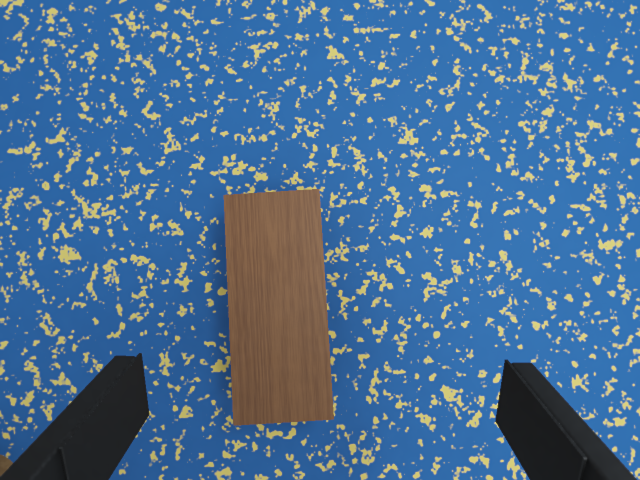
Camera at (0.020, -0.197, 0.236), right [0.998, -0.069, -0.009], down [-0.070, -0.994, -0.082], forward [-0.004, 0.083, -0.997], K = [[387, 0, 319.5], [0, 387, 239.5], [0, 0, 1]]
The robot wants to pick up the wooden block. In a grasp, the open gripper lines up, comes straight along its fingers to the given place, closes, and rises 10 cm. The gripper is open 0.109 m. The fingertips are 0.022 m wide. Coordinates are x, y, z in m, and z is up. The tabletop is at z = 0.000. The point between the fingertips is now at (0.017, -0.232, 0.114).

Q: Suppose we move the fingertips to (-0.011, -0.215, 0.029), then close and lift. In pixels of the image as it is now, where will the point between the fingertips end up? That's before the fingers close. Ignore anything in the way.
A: (269, 310)

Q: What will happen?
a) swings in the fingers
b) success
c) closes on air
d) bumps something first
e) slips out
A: b

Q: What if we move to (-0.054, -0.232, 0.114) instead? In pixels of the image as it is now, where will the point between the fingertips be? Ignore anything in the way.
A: (92, 403)

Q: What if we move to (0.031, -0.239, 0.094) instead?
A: (364, 387)

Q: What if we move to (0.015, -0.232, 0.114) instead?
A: (315, 388)

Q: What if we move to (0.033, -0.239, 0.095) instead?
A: (369, 386)

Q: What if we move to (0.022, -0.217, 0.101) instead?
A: (334, 331)

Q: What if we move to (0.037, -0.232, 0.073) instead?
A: (372, 354)

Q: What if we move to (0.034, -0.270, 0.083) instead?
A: (374, 462)
